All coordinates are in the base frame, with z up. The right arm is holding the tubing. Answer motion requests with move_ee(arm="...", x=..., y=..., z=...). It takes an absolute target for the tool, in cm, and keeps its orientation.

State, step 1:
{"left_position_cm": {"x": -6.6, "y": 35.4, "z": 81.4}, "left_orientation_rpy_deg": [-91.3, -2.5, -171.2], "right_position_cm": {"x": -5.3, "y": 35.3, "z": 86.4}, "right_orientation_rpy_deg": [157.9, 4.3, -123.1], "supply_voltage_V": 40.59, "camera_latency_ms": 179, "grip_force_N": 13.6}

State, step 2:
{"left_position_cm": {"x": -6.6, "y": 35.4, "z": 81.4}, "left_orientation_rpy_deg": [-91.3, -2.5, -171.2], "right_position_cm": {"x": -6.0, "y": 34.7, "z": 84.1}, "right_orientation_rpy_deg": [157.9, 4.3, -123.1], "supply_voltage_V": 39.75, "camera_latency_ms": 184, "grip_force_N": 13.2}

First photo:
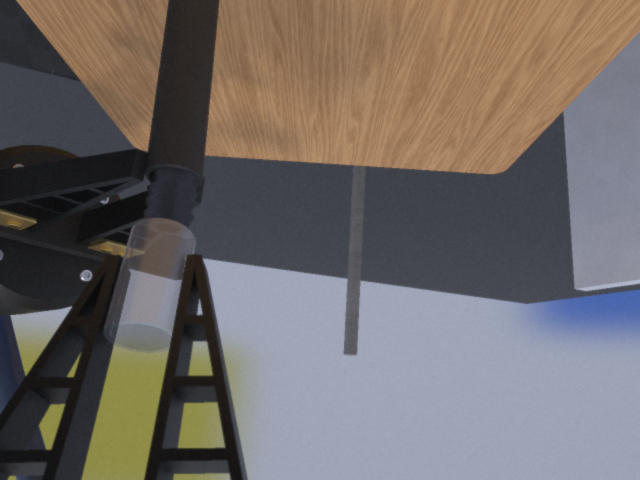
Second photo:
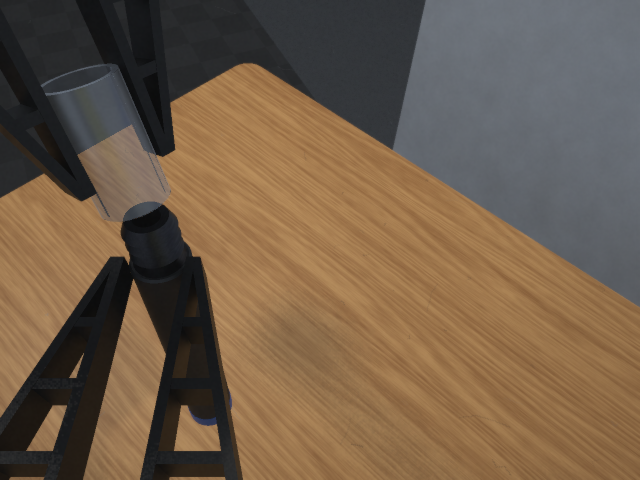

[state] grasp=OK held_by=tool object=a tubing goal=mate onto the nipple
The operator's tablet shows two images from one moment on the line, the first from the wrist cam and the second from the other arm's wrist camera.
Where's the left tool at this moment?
{"x": -6.6, "y": 35.4, "z": 81.4}
